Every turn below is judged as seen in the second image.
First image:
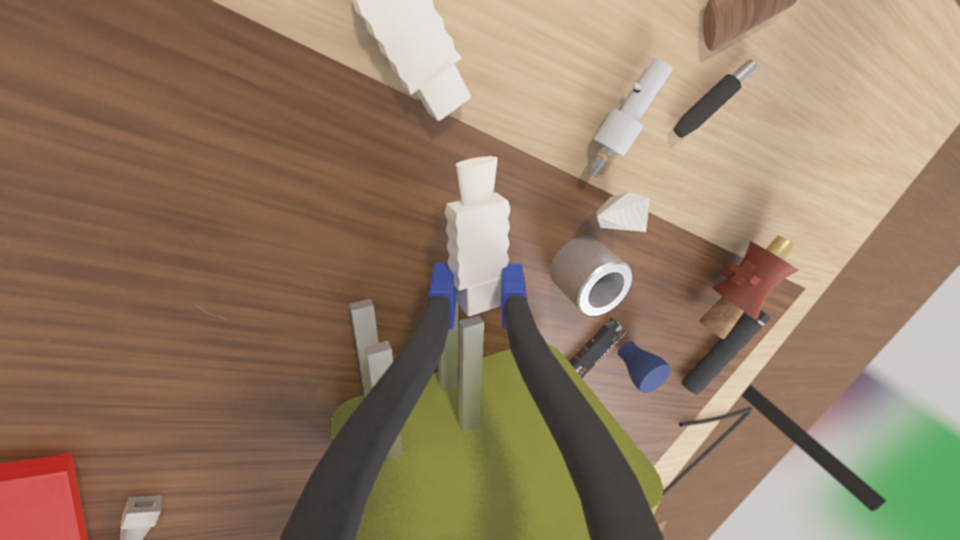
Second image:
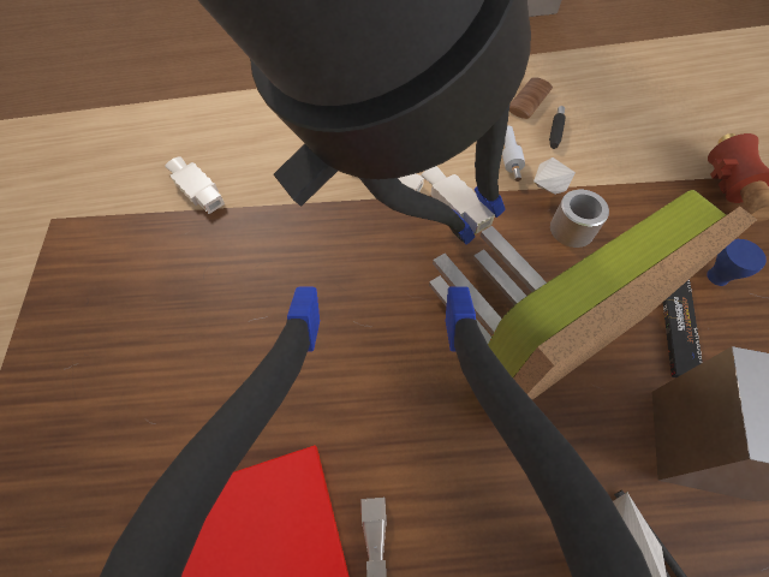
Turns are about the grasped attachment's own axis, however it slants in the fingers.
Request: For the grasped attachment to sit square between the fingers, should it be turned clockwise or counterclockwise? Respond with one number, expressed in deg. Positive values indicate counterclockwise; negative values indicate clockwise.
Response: 29
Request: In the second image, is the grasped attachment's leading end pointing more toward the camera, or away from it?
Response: Toward
